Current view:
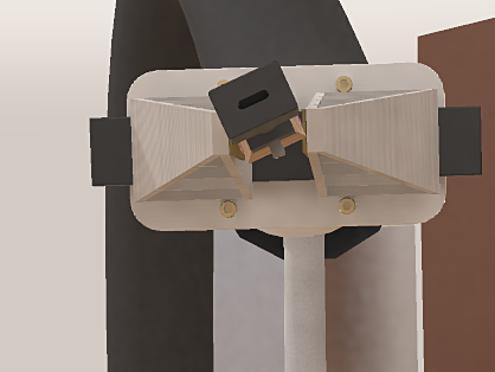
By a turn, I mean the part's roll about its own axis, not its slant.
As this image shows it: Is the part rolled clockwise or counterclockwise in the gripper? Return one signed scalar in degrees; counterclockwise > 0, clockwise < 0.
23
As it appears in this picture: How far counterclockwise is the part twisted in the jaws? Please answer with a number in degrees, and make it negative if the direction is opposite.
23
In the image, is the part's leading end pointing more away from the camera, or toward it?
Toward
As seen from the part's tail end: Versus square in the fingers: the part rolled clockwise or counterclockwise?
Clockwise
